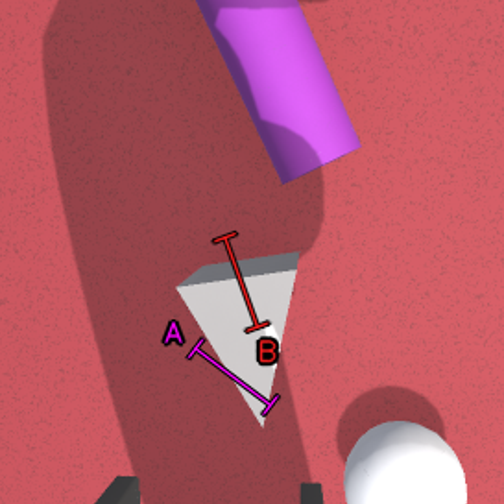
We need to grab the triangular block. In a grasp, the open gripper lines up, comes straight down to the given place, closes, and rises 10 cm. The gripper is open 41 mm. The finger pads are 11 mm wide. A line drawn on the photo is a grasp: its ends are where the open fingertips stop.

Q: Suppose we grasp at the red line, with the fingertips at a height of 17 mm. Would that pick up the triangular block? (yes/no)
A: no
